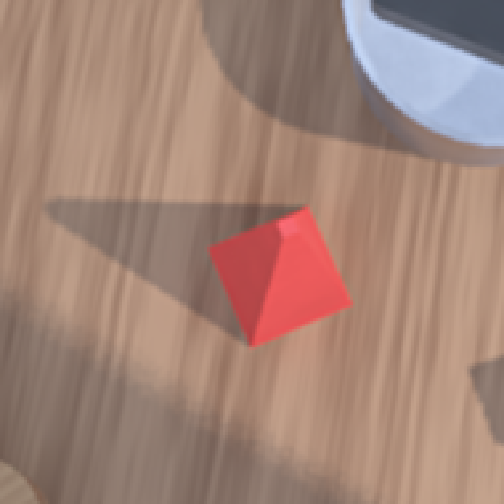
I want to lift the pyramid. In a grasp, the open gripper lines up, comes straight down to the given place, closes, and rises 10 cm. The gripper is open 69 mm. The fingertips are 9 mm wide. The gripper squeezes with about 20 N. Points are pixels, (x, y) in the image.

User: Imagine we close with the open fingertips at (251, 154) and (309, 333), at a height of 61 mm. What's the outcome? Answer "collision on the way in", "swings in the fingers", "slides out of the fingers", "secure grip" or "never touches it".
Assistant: secure grip
